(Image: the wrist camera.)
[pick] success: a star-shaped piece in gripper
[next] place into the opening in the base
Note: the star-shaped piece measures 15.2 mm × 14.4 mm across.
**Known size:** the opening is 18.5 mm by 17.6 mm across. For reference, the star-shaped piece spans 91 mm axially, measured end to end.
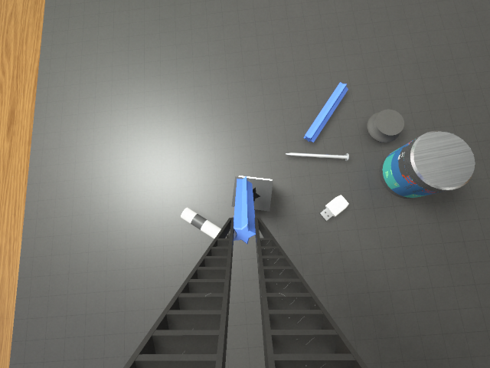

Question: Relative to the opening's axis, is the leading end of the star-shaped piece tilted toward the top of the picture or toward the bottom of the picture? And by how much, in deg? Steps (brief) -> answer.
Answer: Leading end at (243, 183)
50 mm back along its center line: (243, 205)
If it were straight, that would be at (239, 178)
The difference has a component of 26.6 px toward the bottom of the picture
At about 1.3 px/mm, that's 26.6 / 1.3 = 20.5 mm
Its back end leans asin(20.5 / 50) = 24° that way, so its leading end points toward the top of the picture
Answer: up, 24 degrees
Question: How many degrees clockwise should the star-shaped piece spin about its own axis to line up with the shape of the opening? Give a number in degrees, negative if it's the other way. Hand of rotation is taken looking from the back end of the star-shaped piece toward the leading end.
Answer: 6
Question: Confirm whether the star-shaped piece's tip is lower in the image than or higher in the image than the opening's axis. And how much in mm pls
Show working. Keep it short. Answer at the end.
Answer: Leading end at (243, 183), opening at (251, 195)
Gap along the axis ≈ 30.1 mm
Pushed straight in, it lands at (245, 184)
Its miss has a component of 10.6 px toward the top of the picture
Scale that way ≈ 0.91 px/mm
Offset = 10.6 / 0.91 = 11.6 mm
Answer: higher, 11.6 mm
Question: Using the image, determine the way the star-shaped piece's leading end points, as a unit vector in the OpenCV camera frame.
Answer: [0.00, -0.35, 0.94]
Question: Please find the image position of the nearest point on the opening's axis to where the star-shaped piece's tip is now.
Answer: (250, 194)
